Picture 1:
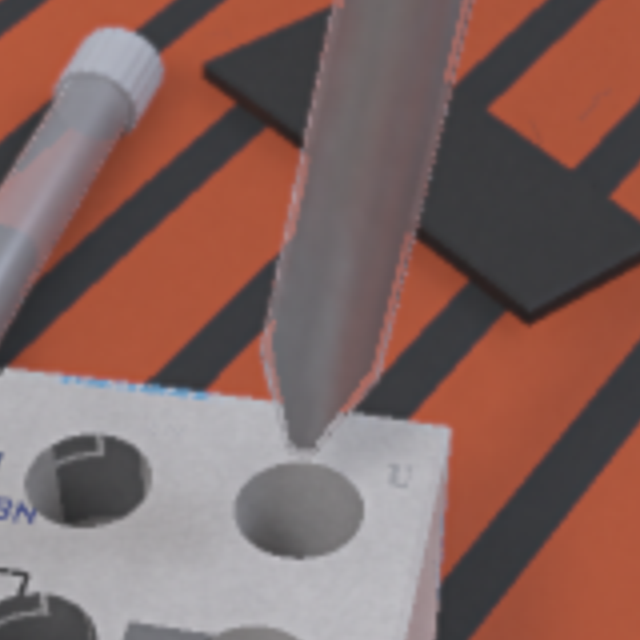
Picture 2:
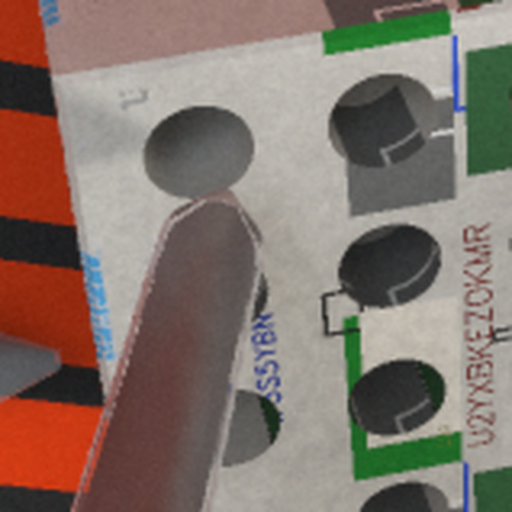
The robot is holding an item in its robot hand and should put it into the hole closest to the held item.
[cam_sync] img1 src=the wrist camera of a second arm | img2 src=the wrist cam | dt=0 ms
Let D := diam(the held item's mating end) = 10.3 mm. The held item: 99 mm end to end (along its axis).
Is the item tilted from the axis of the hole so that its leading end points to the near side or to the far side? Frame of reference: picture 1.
Near side

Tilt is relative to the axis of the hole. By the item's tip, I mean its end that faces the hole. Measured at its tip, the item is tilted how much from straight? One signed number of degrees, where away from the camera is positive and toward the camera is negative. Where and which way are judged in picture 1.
-15°

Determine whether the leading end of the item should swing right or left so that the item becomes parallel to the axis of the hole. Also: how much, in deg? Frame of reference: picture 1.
Right, 12°

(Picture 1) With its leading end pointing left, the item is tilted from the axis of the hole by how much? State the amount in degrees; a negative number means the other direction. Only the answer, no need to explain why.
12

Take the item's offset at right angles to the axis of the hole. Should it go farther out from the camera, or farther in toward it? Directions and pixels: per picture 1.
Farther out from the camera, 1.1 mm.

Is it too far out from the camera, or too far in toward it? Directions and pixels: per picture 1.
Too far in toward the camera, 1.1 mm.
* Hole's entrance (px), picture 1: [298, 509]
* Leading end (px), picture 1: [299, 450]
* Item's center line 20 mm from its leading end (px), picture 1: [346, 249]
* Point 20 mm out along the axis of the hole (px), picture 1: [296, 351]
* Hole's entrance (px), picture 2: [198, 153]
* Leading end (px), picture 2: [223, 199]
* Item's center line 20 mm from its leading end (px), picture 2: [195, 309]
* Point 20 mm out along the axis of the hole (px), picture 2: [232, 272]
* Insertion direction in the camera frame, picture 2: [-0.15, -0.49, 0.86]
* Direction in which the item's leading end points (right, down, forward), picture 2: [0.15, -0.38, 0.91]
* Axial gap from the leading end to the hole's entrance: 9.0 mm
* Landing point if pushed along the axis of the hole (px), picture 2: [208, 148]
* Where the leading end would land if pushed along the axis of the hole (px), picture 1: [300, 518]

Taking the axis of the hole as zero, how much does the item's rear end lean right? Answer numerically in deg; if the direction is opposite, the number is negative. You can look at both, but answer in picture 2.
-15

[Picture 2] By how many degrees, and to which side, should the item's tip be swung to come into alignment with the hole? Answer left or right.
15 degrees, left

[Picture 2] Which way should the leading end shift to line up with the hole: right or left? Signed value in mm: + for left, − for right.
1.1

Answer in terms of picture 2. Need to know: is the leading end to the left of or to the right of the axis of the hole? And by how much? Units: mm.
Right, 1.1 mm
